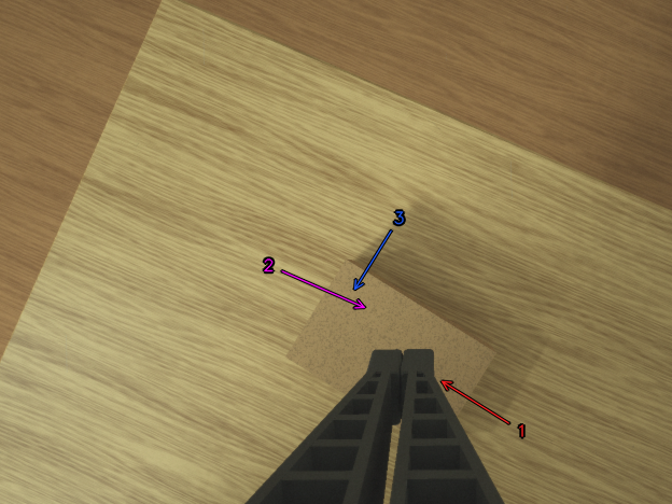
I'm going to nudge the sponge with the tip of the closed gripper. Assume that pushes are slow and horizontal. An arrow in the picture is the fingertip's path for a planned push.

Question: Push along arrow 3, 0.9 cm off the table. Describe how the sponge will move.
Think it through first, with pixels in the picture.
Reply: The push goes from [391, 230] to [354, 289].
In the picture, it goes mostly down.
The center of mass is at [392, 350].
The push's line passes left of the center of mass.
Pushing down, left of the center of mass, turns it counterclockwise.
Answer: It slides, and turns counterclockwise by about 20° (seen from above).
